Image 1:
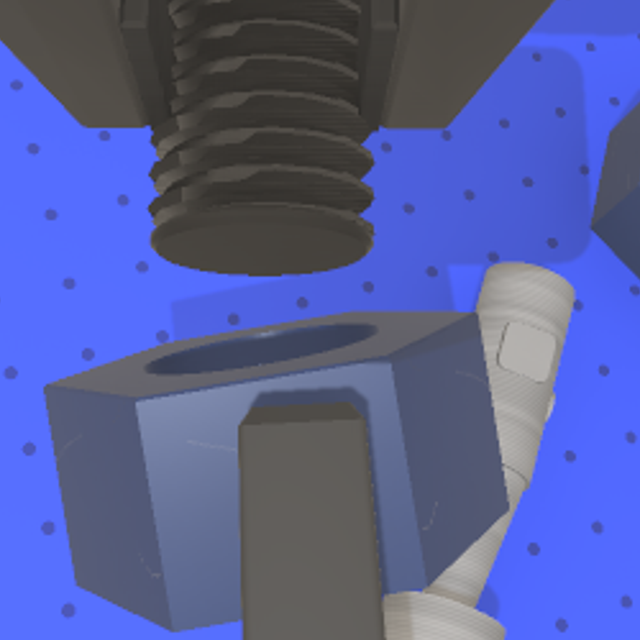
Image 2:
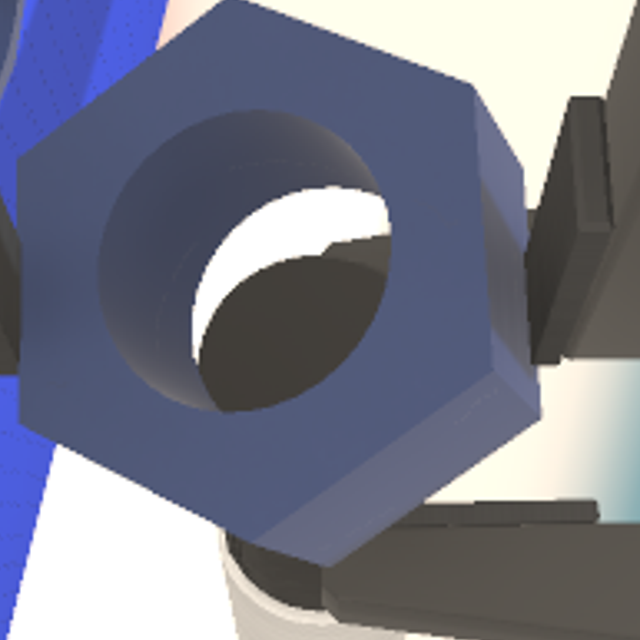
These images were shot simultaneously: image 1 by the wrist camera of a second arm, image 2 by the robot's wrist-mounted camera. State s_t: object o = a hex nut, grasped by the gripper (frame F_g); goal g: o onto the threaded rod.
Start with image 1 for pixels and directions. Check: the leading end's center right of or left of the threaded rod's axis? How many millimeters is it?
0.1 mm right
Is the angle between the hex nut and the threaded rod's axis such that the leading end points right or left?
Left
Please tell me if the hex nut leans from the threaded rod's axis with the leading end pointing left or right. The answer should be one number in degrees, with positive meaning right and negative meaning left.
-10
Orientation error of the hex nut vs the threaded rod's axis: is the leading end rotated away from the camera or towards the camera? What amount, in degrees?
18° towards
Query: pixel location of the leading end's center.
[261, 347]
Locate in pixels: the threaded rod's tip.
[261, 251]
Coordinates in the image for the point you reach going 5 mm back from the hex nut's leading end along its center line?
[269, 396]
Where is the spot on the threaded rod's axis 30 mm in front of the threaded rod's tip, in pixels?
[258, 554]
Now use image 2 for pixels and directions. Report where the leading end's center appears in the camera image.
[319, 318]
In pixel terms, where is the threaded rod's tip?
[319, 361]
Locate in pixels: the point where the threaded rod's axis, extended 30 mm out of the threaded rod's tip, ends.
[318, 211]
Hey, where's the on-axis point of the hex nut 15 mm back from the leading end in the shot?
[263, 276]
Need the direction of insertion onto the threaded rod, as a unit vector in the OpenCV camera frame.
[0.02, 0.37, 0.93]
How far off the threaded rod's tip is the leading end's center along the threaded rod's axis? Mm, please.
9.9 mm
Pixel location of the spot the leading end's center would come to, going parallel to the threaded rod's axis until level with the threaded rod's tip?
[319, 362]
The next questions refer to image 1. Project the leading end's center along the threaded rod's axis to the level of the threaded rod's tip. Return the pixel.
[262, 251]
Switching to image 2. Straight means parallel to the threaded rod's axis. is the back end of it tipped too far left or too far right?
left
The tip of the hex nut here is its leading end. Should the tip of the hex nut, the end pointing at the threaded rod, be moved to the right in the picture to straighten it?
No
